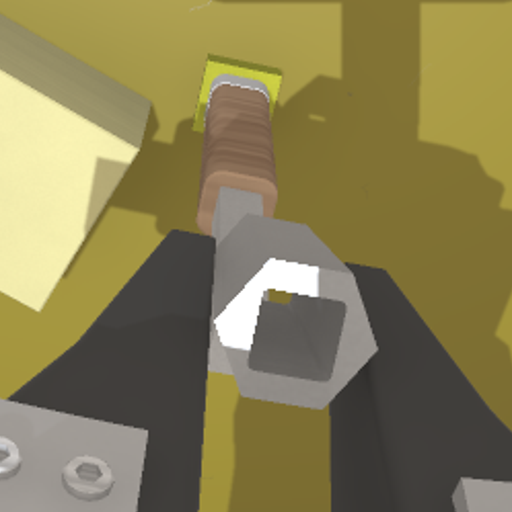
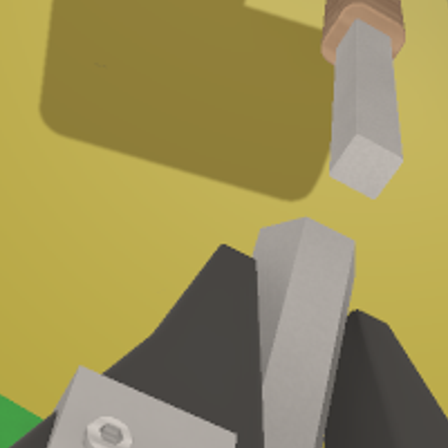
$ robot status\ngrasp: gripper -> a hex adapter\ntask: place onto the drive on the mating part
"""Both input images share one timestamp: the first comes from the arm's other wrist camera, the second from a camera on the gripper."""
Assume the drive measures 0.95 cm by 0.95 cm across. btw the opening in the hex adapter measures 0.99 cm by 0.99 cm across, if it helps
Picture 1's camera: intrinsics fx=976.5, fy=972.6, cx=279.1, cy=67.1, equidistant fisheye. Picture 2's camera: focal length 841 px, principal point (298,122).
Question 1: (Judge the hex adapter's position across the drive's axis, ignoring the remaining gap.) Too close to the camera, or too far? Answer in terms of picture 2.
Too far.
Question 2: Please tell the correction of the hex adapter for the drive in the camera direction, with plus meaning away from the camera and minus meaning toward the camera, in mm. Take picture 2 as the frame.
-15.7 mm
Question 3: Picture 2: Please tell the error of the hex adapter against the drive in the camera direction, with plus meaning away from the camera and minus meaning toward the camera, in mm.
+15.7 mm
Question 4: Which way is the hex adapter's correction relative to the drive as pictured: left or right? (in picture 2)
Right
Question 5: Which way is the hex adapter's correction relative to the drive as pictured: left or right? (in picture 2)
Right
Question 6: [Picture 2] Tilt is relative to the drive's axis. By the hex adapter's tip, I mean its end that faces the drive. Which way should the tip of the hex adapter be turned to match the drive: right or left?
Left
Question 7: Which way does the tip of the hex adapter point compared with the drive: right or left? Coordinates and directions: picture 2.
Right
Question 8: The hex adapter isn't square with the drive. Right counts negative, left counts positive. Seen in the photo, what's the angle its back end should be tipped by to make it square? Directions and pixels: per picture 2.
-8°
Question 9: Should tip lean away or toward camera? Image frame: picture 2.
away
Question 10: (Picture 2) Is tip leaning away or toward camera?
toward
